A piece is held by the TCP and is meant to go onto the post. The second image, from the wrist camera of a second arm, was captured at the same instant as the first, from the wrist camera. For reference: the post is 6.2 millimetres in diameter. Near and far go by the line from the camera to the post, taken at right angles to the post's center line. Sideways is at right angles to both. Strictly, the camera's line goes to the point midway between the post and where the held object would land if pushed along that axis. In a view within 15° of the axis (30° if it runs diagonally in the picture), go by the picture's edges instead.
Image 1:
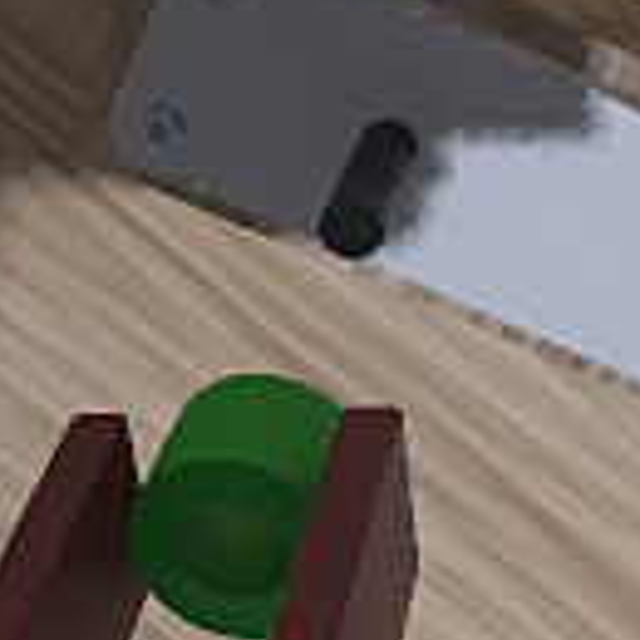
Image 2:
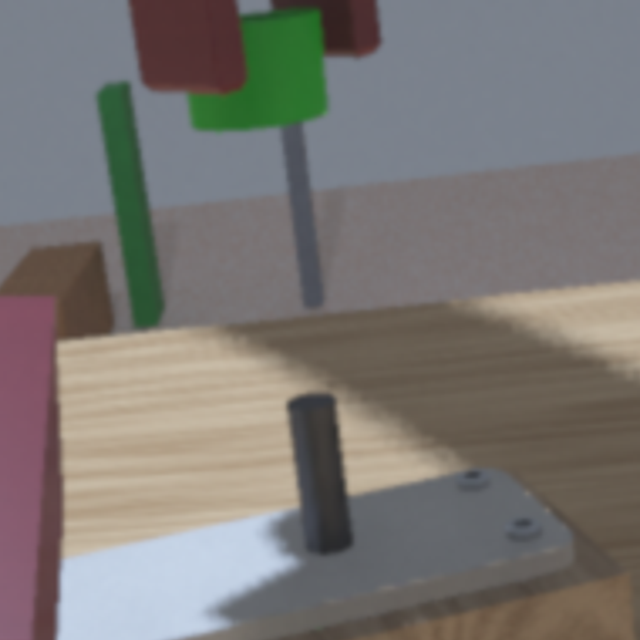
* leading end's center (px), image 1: [270, 461]
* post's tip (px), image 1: [351, 230]
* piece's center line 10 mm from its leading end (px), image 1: [238, 537]
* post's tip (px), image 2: [311, 401]
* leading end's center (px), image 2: [260, 119]
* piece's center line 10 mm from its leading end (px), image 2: [250, 33]
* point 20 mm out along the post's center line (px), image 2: [290, 243]
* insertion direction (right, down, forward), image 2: [0.13, 0.95, 0.30]
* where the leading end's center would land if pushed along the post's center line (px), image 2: [296, 397]
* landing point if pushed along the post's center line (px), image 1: [353, 255]
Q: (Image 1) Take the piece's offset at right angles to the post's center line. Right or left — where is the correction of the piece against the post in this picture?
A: Left
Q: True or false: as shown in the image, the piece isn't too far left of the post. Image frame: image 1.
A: True
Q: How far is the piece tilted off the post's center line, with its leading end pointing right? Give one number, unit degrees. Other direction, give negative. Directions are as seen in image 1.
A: 1
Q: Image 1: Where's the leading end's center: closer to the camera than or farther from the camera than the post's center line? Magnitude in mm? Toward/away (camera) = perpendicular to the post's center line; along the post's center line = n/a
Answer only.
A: farther, 2.3 mm
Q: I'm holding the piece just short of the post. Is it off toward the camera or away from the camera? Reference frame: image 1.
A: It's off away from the camera.
